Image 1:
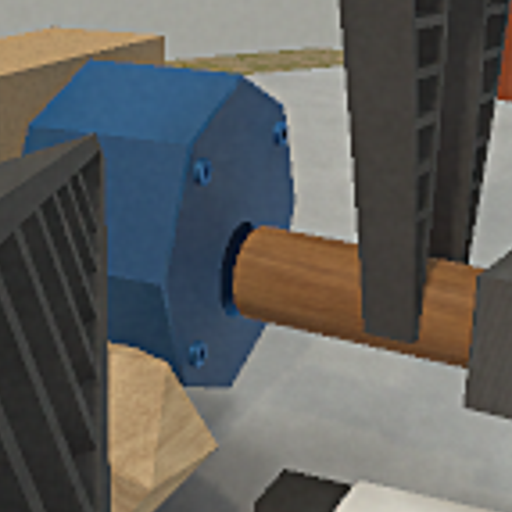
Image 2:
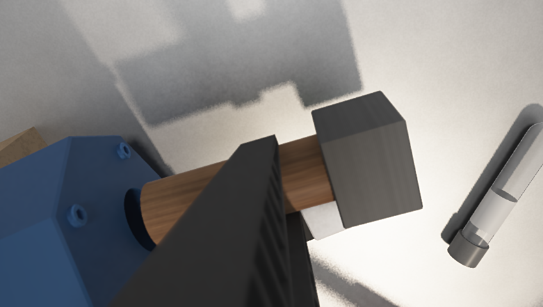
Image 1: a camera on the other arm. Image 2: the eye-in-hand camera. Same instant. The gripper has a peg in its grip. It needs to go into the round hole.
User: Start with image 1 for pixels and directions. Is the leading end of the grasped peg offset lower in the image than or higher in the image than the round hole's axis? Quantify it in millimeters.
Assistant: 0 mm
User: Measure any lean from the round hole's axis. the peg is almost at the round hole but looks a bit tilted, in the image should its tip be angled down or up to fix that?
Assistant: its tip should be angled down.
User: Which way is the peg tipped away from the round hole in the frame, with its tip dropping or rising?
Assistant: rising
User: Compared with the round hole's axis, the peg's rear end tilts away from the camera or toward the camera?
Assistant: Toward
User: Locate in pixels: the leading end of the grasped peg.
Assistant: (257, 272)
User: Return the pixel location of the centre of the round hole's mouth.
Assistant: (239, 269)
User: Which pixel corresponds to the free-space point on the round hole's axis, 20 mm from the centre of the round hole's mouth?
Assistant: (319, 283)
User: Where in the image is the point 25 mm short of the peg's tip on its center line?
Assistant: (353, 292)
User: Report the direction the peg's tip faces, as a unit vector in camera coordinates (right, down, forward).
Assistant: [-0.81, -0.20, 0.55]
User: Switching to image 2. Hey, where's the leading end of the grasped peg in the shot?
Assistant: (156, 214)
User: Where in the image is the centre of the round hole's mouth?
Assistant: (144, 219)
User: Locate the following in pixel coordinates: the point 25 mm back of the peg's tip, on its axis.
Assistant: (227, 194)
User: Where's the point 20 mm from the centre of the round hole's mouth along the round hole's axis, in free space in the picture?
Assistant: (197, 197)
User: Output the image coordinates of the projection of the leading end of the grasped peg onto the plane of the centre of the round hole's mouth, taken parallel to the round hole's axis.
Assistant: (144, 219)
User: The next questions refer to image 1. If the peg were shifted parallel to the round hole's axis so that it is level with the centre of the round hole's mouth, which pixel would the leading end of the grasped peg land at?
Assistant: (239, 269)
